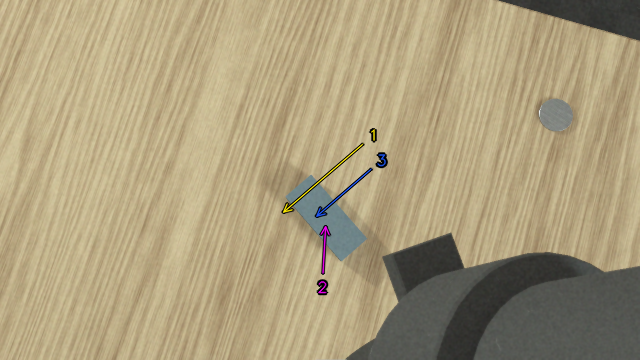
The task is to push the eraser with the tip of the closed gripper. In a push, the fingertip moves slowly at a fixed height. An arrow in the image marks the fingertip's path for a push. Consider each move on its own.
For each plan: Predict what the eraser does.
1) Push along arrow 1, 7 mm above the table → It slides, and turns counterclockwise by about 55° (seen from above).
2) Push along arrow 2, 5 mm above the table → It slides, and turns counterclockwise by about 20° (seen from above).
